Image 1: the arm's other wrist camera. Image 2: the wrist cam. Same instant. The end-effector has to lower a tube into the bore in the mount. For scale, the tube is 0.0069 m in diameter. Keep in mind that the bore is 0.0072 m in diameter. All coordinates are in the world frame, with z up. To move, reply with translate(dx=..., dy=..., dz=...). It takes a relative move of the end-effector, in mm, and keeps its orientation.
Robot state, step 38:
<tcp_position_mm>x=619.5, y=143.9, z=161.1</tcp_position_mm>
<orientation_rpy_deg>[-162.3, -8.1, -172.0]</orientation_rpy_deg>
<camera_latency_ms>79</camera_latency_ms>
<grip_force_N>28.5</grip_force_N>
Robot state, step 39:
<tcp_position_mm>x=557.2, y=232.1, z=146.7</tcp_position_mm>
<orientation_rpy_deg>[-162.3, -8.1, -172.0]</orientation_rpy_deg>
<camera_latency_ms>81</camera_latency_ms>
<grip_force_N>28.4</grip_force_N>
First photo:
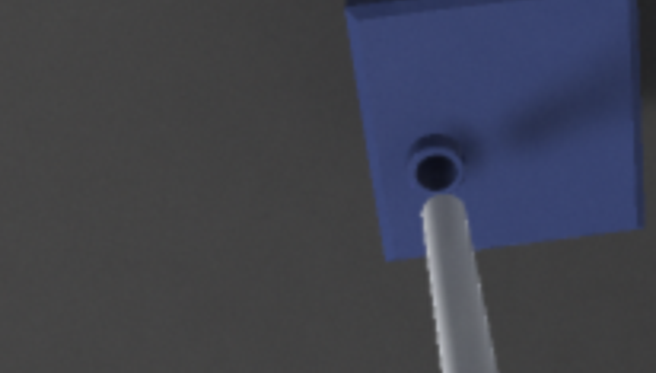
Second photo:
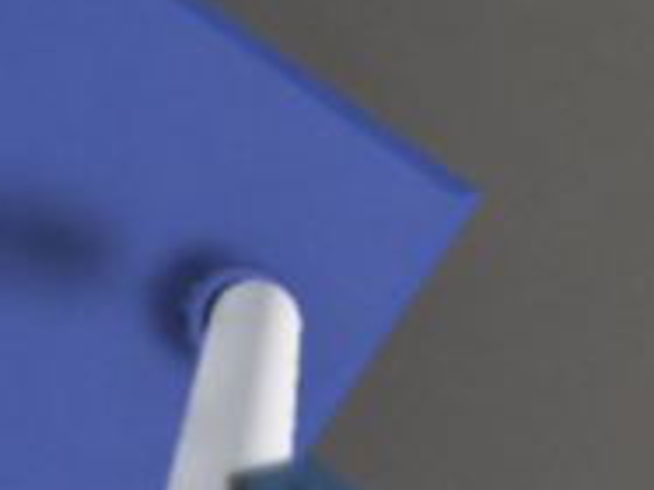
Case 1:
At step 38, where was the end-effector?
x=619.5, y=143.9, z=161.1
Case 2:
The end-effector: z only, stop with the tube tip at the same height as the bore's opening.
translate(dx=0.0, dy=0.0, dz=-12.3)
